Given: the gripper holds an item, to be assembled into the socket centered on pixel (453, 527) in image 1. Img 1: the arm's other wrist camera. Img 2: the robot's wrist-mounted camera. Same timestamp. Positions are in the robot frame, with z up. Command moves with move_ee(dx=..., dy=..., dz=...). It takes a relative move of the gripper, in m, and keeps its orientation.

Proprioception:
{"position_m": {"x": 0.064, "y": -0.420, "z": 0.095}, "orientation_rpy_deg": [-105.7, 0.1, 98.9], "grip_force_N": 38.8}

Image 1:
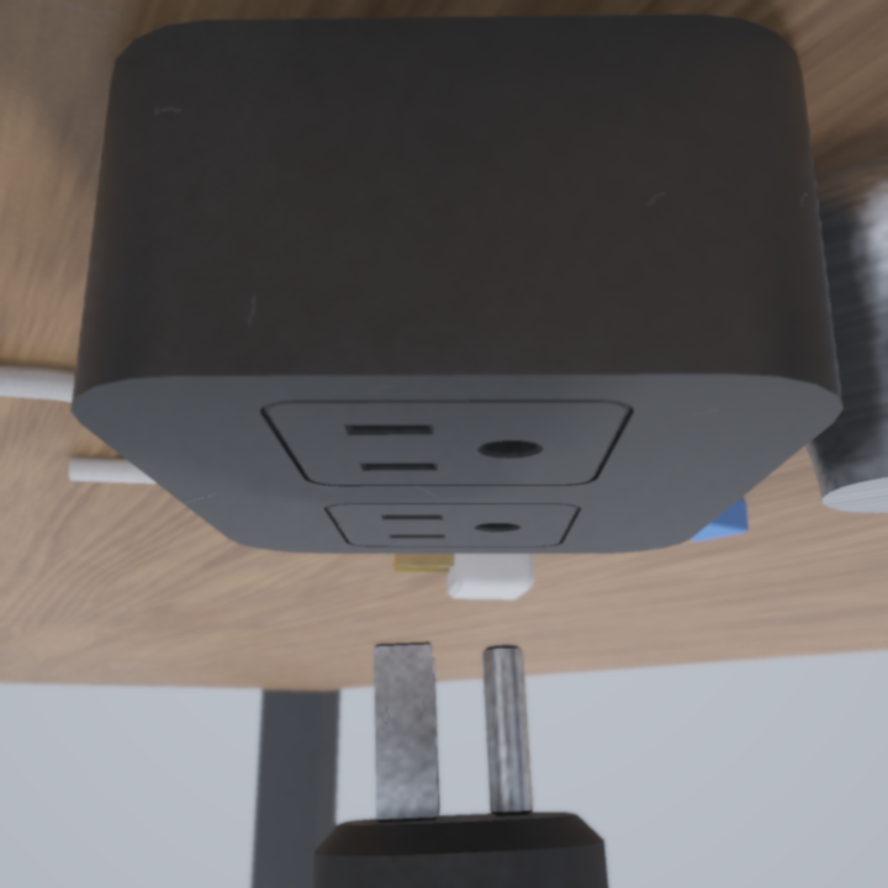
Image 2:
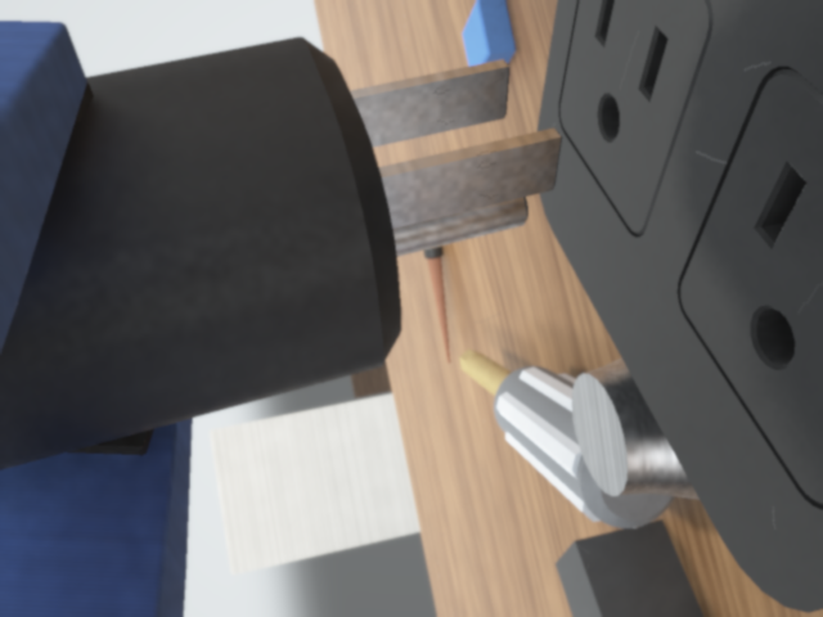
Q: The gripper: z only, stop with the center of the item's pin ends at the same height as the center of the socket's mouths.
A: move_ee(dx=0.000, dy=0.000, dz=-0.017)
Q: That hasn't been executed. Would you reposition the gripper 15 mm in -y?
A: move_ee(dx=0.000, dy=-0.015, dz=0.000)
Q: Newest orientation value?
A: [-105.7, 0.1, 98.9]
